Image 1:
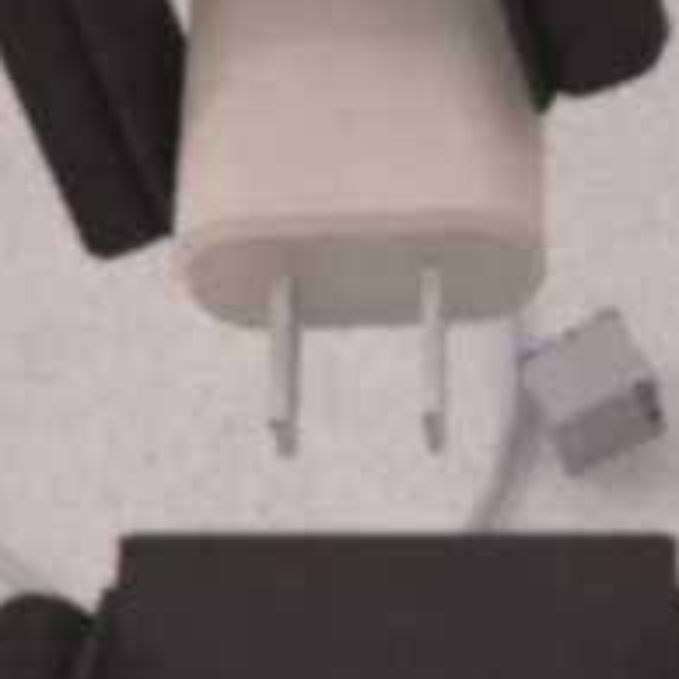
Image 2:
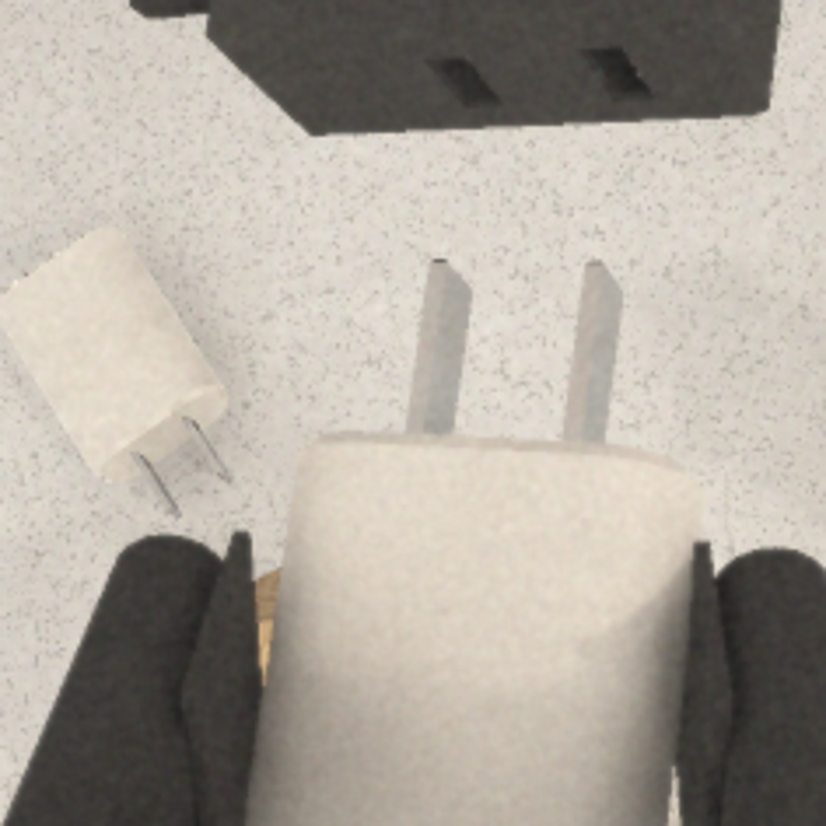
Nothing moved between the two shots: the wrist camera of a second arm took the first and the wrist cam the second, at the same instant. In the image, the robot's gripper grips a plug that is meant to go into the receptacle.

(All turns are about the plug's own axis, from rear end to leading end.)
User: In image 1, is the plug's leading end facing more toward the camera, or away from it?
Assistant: Toward

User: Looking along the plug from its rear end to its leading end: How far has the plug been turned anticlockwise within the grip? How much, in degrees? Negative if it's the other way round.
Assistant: +17
